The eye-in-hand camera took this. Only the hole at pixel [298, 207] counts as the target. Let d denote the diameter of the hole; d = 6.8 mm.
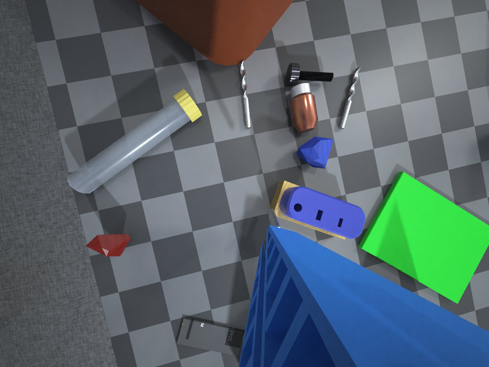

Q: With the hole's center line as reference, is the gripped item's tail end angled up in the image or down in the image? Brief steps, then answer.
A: Leading end at [270, 211]
20 mm back along its center line: [274, 224]
If it were straight, that would be at [277, 214]
The difference has a component of 10.2 px down in the image
At about 1.51 px/mm, that's 10.2 / 1.51 = 6.8 mm
Its tail end leans asin(6.8 / 20) = 20° that way, so its leading end points up in the image
=> Down
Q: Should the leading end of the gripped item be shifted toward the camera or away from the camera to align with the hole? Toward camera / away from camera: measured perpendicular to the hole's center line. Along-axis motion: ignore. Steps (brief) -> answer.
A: Leading end at [270, 211], hole at [298, 207]
Gap along the axis ≈ 1.9 mm
Pushed straight in, it lands at [270, 211]
Its miss has a component of 26.3 px toward the camera
Scale that way ≈ 1.23 px/mm
Offset = 26.3 / 1.23 = 21.4 mm
=> Away
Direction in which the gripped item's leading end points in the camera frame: [0.00, -0.27, 0.96]
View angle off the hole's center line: 22°
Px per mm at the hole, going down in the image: 1.3
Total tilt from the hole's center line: 20°
